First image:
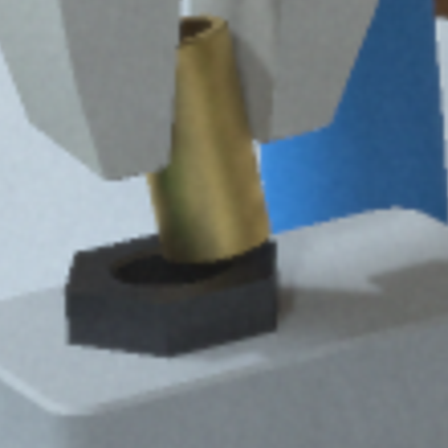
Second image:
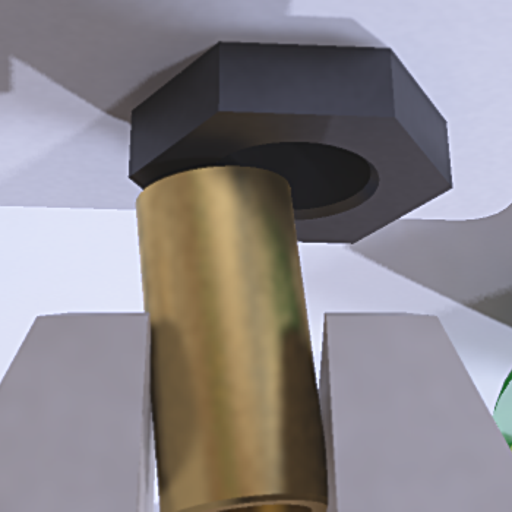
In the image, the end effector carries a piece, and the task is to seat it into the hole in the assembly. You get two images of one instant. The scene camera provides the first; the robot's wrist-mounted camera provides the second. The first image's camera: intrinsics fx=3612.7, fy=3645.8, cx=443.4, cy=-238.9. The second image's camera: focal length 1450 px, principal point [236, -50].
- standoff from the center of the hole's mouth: 0.8 mm

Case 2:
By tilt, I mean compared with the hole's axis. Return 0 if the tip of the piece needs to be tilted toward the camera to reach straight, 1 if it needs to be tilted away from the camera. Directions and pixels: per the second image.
1
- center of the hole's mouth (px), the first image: [171, 265]
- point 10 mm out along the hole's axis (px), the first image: [163, 154]
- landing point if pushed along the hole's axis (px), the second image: [213, 185]
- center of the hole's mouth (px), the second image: [291, 182]
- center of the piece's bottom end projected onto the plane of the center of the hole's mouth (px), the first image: [217, 251]
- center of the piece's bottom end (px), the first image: [217, 242]

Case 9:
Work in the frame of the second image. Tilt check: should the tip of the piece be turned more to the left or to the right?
right
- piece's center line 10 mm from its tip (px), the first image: [194, 133]
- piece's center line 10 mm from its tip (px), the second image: [230, 354]
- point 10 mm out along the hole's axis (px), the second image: [295, 336]
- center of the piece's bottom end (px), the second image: [212, 197]
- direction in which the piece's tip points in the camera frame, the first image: [0.19, 0.96, 0.18]

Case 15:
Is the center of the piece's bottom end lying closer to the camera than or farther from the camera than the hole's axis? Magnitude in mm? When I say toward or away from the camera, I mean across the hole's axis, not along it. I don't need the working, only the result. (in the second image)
0.4 mm farther

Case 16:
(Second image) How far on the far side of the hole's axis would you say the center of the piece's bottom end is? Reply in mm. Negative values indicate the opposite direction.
0.4
